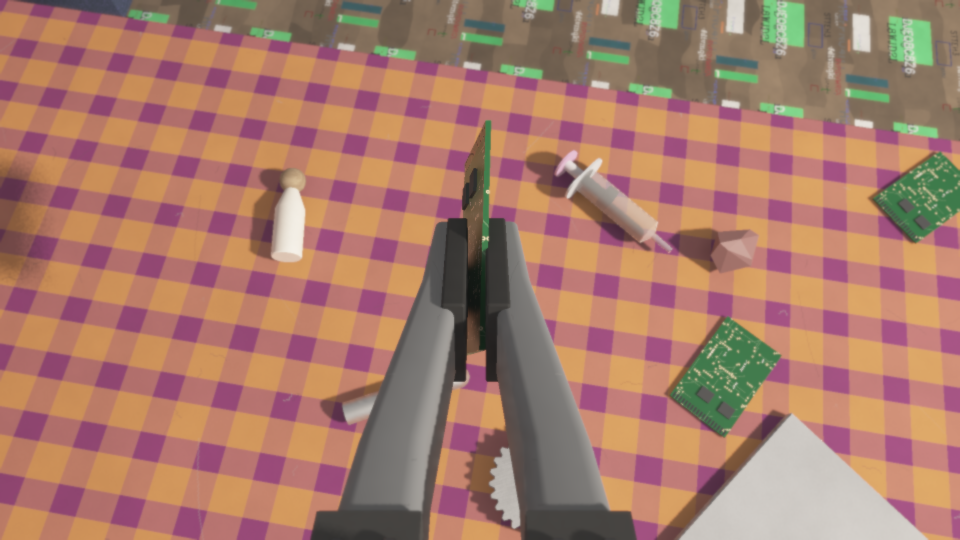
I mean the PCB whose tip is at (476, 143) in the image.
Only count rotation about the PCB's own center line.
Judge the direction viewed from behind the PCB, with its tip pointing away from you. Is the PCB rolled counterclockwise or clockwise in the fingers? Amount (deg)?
10° clockwise
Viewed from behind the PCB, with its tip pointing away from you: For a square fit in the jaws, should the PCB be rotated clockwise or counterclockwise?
counterclockwise
